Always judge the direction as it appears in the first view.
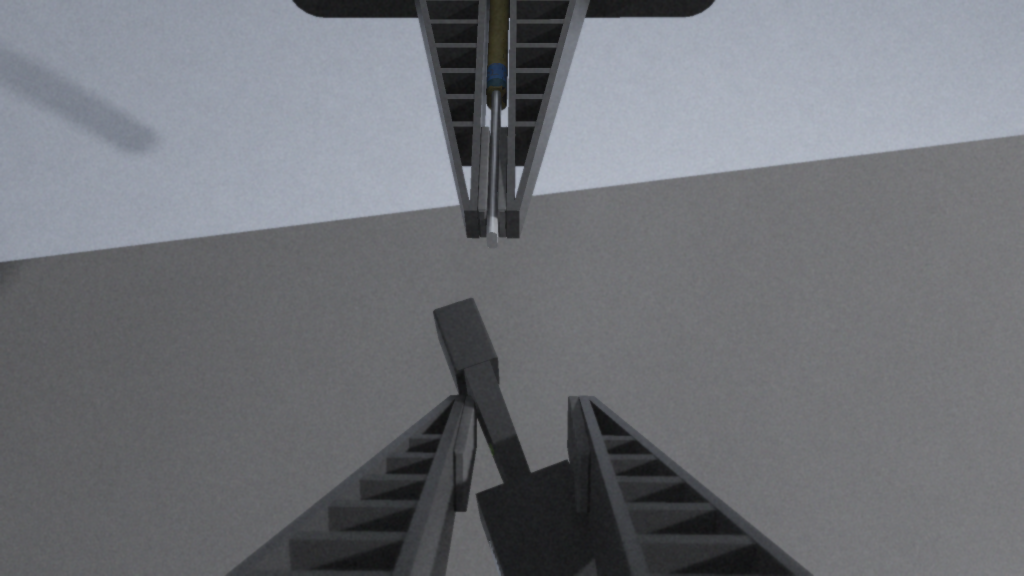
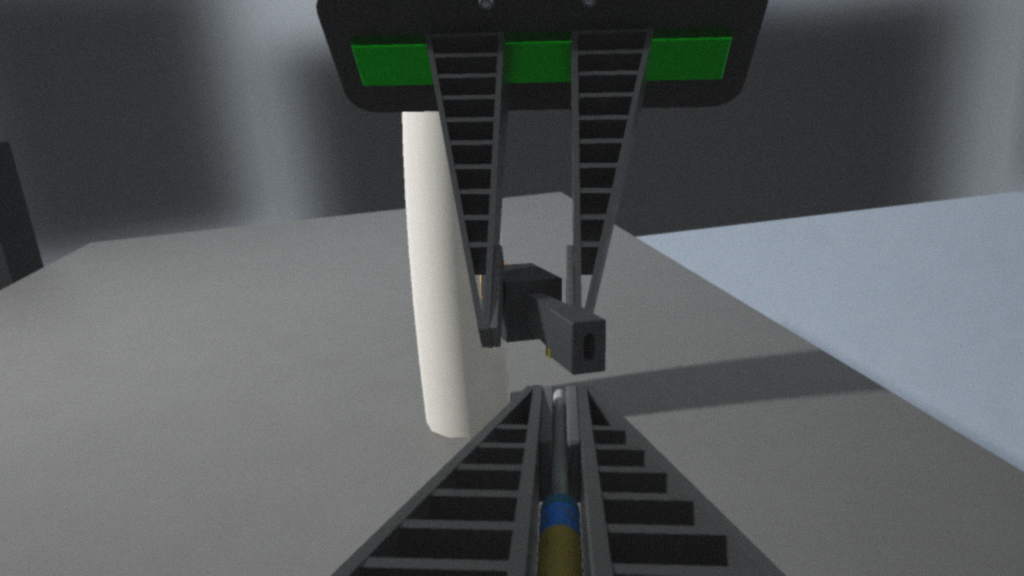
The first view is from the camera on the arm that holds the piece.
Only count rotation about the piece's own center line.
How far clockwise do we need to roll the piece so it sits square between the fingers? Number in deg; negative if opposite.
0
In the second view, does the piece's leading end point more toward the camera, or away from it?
toward
